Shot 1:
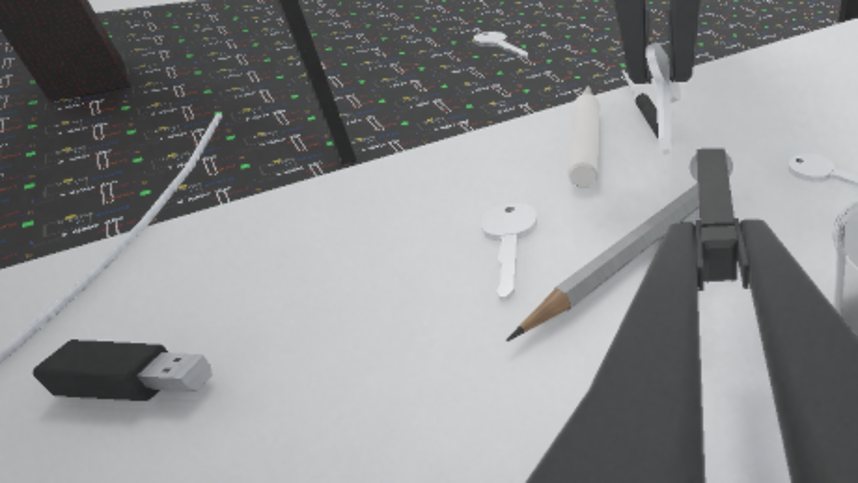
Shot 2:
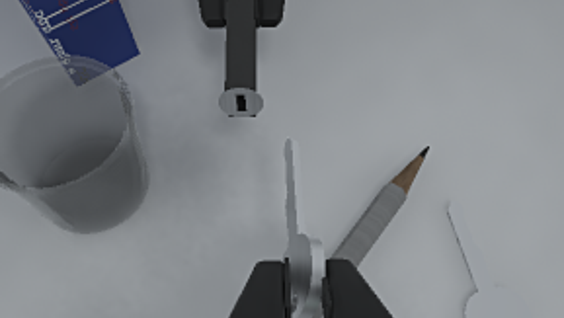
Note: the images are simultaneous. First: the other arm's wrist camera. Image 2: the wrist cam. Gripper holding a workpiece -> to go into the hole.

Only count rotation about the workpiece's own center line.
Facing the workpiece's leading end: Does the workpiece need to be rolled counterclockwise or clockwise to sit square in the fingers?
Clockwise
